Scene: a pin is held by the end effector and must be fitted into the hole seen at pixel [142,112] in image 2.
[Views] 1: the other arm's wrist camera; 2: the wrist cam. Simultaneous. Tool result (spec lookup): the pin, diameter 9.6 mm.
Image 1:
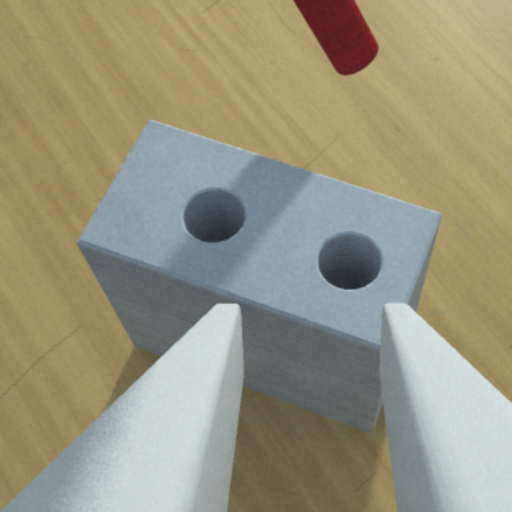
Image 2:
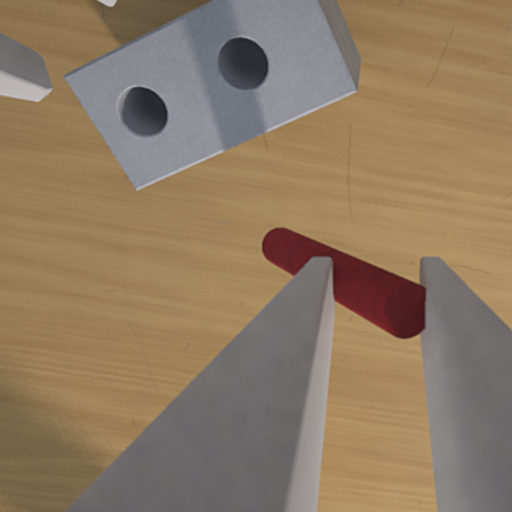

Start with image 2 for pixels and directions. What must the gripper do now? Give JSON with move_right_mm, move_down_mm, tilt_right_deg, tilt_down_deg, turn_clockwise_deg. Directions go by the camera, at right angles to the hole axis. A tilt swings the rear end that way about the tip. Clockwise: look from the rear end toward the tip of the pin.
{"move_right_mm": -29.6, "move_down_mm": -32.8, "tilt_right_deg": -27, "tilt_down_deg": 12, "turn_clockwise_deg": 0}
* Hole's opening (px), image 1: (349, 260)
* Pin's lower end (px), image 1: (356, 57)
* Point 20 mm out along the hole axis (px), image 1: (354, 196)
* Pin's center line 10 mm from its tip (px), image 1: (333, 16)
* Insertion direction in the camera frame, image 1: [0.01, 0.39, 0.92]
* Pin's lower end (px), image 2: (280, 245)
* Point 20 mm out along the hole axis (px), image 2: (111, 134)
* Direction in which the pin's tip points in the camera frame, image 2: [-0.45, -0.23, 0.86]
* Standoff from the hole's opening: 2.5 mm
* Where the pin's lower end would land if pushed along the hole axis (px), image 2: (281, 241)
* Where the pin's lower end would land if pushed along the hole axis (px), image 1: (355, 66)
